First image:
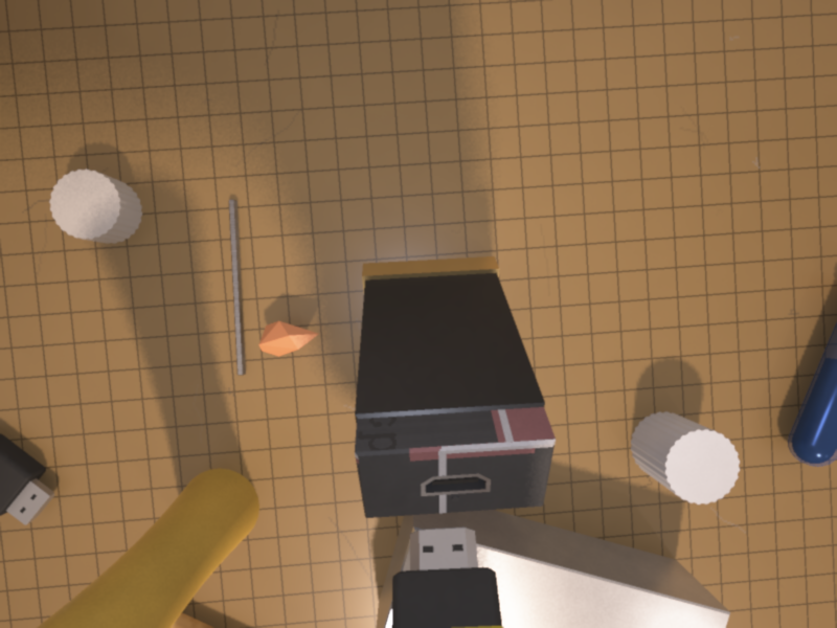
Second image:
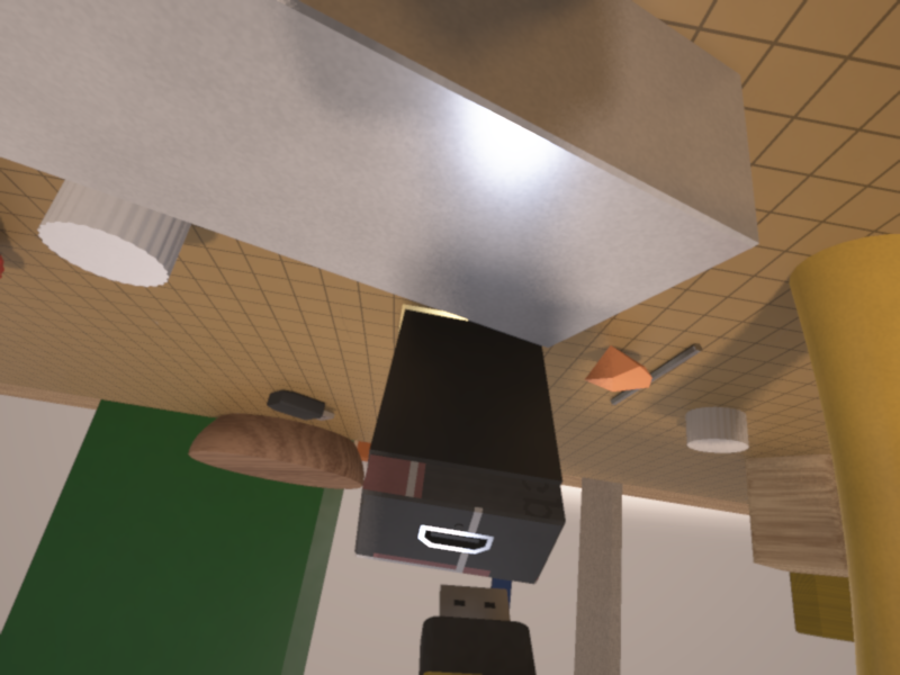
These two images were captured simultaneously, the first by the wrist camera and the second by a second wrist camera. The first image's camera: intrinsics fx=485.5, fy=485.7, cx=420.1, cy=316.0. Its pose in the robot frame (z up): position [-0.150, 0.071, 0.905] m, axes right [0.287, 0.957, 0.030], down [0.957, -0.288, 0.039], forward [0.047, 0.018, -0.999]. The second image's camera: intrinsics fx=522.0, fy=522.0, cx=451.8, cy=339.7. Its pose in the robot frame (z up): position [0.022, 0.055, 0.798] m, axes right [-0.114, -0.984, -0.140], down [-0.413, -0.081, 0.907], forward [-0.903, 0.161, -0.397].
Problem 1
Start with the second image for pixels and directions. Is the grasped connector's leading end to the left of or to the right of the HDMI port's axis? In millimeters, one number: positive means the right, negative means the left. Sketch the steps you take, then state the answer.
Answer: Leading end at [472, 593], HDMI port at [454, 540]
Gap along the axis ≈ 11.8 mm
Pushed straight in, it lands at [473, 543]
Its miss has a component of 18.5 px to the right
Scale that way ≈ 4.37 px/mm
Offset = 18.5 / 4.37 = 4.2 mm
Final answer: 4.2
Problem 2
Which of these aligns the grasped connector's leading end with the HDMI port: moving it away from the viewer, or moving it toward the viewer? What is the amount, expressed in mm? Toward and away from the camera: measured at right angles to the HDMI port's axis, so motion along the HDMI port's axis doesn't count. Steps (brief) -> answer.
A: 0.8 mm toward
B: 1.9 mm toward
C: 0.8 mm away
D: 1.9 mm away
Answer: The second image: leading end at [472, 593], HDMI port at [454, 540]
The first image: leading end at [442, 532], HDMI port at [455, 484]
Let g be the gap along the axis, d the offset away from the second image's camera, and s the offset to the right in the second image
s ≈ 4.2 mm
In the second image it looks 10.1 mm out along the axis: 0.82 g + 0.57 d - 0.01 s = 10.1
In the first image it looks 9.3 mm out along the axis: 0.81 g - 0.58 d + 0.04 s = 9.3
Solving: g = 11.8 mm, d = 0.8 mm
Final answer: A
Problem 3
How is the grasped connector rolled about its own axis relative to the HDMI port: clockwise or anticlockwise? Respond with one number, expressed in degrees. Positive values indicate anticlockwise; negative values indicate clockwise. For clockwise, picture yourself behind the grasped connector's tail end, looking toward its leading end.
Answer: 3
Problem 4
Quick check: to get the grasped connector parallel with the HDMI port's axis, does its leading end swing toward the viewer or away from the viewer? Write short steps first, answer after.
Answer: If it were straight, the grasped connector would be seen about 60° from end-on
It's seen about 52° from end-on
Its tail end leans 60 - 52 = 8° toward the viewer, so its leading end points away from the viewer
Final answer: toward
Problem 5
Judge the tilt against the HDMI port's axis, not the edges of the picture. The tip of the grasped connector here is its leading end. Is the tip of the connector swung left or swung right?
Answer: It's swung left.
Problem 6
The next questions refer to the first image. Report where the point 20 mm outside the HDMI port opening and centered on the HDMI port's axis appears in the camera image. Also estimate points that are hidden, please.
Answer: [467, 568]
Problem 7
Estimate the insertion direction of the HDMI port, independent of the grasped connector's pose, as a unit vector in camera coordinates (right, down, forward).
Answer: [-0.06, -0.57, 0.82]
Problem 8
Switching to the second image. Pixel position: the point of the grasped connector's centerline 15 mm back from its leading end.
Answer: [475, 664]
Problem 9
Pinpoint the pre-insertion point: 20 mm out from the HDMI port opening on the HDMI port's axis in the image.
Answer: [449, 629]
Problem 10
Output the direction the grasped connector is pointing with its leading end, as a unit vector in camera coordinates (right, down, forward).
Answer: [-0.01, -0.44, 0.90]
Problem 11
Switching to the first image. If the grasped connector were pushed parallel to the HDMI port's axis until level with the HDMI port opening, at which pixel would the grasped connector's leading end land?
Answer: [437, 485]
